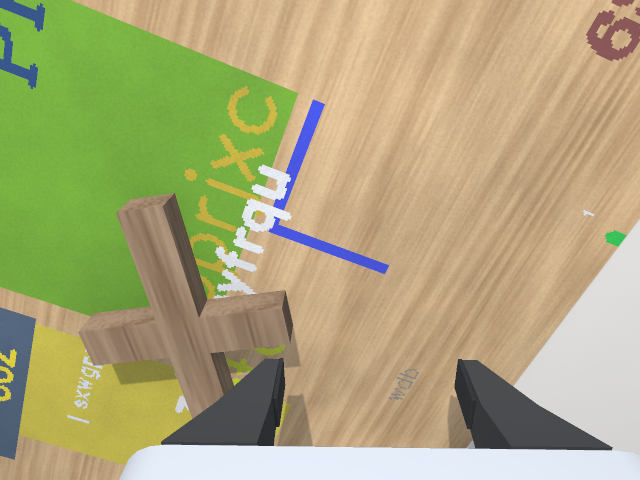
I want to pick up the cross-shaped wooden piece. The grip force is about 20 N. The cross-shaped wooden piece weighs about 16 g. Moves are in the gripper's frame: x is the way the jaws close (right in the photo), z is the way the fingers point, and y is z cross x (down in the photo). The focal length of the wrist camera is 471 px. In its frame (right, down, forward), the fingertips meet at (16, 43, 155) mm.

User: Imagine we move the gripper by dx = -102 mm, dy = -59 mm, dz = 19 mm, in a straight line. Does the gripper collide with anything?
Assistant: Yes

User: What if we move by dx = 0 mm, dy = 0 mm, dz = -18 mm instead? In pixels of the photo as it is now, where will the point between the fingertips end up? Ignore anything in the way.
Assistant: (373, 415)
